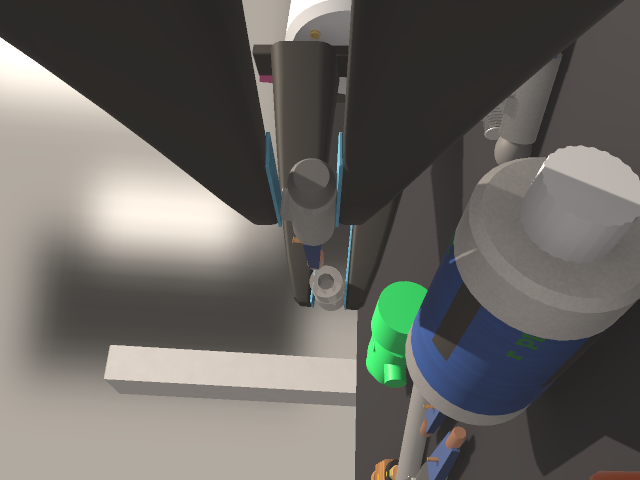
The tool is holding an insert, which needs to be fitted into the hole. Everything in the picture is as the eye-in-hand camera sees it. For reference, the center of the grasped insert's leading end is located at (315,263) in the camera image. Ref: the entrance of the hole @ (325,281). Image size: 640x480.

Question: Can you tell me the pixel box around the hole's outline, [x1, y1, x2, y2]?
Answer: [317, 273, 334, 289]

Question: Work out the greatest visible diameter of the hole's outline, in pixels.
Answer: 16

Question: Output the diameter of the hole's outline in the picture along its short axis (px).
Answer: 16

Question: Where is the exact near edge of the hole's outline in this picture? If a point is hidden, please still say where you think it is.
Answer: (328,288)

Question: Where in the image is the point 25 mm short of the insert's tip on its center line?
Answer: (314,242)

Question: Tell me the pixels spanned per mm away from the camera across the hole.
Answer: 2.5

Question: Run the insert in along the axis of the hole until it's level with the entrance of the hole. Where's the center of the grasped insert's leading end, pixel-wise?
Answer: (323,284)

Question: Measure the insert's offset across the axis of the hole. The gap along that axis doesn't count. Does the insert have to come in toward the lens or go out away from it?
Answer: out

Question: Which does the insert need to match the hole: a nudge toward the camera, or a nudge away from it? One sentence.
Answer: It needs a nudge away from the camera.

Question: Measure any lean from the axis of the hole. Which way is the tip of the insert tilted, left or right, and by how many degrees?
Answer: Left, 4.5 degrees

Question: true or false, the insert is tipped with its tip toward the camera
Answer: false

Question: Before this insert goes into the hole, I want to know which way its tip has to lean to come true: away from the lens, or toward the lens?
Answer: Toward the lens
